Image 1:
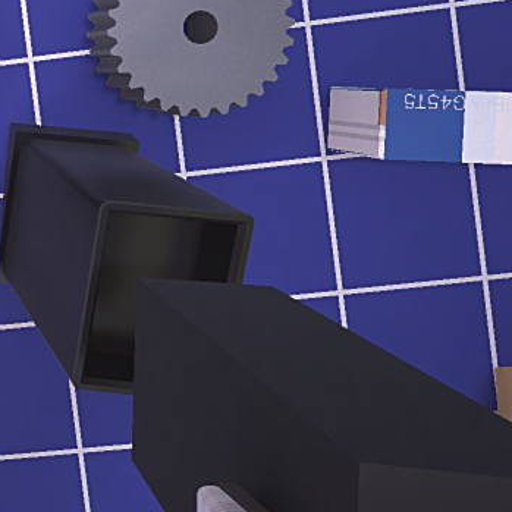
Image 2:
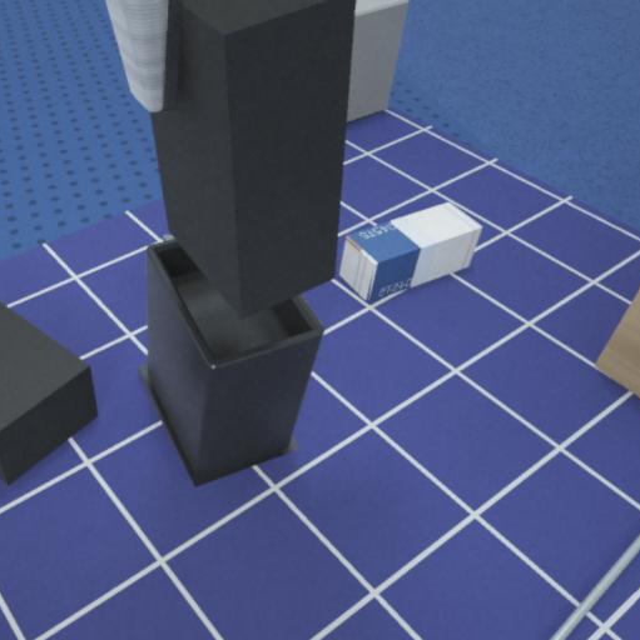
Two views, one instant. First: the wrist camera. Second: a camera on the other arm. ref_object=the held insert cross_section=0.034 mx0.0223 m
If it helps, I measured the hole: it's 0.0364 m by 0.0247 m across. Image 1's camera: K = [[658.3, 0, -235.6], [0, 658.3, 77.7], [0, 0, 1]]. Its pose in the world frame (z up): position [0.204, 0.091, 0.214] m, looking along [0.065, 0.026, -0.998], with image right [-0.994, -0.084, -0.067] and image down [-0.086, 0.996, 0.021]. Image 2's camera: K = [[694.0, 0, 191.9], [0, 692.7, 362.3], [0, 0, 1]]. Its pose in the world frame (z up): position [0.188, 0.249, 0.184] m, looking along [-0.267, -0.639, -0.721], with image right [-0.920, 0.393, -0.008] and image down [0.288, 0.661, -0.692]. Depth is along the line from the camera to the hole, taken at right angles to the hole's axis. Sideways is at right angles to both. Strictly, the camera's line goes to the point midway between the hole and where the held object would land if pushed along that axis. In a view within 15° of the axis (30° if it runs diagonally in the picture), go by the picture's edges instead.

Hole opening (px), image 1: [161, 305]
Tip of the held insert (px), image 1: [200, 374]
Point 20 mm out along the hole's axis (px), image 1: [220, 361]
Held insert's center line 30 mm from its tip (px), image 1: [306, 477]
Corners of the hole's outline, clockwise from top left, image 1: [113, 214], [241, 226], [208, 393], [85, 379]
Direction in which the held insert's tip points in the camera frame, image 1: [0.17, -0.02, 0.99]
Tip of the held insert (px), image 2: [247, 253]
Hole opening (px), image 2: [232, 286]
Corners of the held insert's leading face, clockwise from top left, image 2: [168, 231], [251, 197], [334, 278], [242, 320]
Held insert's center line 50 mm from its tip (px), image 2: [235, 20]
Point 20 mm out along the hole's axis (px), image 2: [240, 224]
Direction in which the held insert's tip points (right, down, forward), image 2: [0.10, 0.65, 0.75]
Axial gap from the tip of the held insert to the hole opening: 16 mm
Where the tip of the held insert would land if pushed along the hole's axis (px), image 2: [240, 301]
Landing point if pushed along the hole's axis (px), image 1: [156, 328]
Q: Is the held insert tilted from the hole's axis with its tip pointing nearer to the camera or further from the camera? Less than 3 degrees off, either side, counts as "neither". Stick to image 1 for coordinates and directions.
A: Further
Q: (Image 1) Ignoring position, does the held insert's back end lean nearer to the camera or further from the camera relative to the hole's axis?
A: Nearer
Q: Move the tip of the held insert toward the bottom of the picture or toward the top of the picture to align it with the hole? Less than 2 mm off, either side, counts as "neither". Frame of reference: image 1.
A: Up
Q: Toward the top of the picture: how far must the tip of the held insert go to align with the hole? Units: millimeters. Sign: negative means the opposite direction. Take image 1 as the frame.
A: 4
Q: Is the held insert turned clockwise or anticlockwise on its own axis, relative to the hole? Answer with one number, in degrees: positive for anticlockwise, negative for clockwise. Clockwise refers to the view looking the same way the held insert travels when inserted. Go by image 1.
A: 4.3
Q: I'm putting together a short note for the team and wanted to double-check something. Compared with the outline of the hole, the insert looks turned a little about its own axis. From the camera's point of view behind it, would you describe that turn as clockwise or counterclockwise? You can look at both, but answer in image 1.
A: Counterclockwise
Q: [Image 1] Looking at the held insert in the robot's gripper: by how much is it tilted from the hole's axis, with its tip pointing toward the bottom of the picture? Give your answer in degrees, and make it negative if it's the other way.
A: 1.4
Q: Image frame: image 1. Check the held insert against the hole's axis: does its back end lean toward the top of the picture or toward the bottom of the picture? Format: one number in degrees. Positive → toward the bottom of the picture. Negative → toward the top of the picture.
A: -1.4
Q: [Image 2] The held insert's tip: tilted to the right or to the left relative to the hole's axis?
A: Right
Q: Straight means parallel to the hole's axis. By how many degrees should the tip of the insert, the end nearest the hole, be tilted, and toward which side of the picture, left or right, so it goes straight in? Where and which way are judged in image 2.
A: 8.6° to the left
